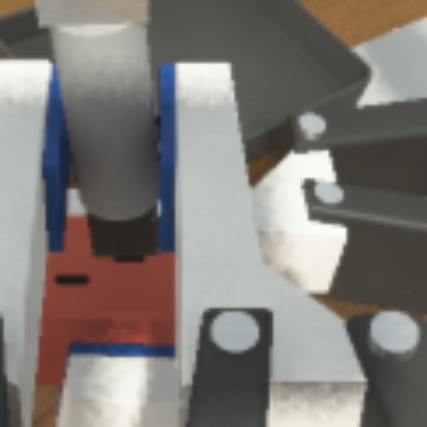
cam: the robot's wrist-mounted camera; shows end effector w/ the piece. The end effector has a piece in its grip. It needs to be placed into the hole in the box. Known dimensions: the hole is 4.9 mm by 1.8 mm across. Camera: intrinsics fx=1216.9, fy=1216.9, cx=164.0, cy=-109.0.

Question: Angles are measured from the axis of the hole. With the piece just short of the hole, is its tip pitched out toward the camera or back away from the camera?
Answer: Back away from the camera

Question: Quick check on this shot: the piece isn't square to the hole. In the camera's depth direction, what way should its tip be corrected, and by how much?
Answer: Toward the camera, 7°

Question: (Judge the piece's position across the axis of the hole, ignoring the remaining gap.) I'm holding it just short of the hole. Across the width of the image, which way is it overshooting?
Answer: To the right.

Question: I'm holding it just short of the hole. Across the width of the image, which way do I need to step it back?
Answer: To the left.

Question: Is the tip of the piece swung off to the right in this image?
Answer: Yes.

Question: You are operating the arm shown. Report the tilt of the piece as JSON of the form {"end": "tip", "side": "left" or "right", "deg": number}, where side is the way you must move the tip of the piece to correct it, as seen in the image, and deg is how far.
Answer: {"end": "tip", "side": "left", "deg": 7}
